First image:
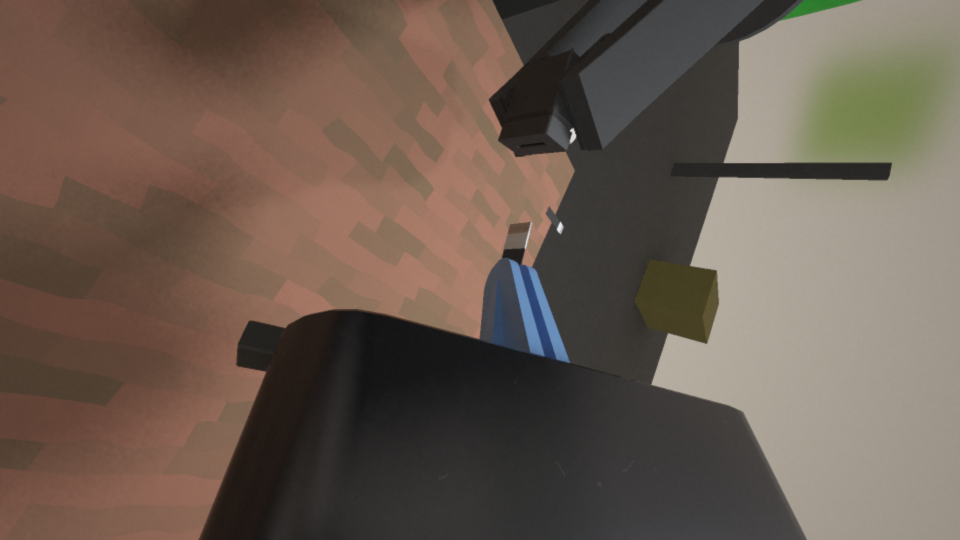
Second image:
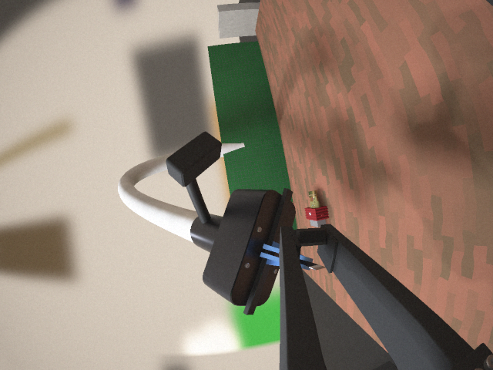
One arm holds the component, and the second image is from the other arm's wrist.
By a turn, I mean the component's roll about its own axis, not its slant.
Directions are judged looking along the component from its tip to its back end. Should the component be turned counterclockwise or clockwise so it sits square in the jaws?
Clockwise
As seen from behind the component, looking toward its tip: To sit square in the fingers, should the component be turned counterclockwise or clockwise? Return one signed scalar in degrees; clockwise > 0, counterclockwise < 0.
-24
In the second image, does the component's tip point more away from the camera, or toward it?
Toward
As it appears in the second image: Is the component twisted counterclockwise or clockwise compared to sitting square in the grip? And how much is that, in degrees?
Counterclockwise, 24 degrees
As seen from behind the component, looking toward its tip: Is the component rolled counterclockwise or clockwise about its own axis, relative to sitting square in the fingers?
Clockwise
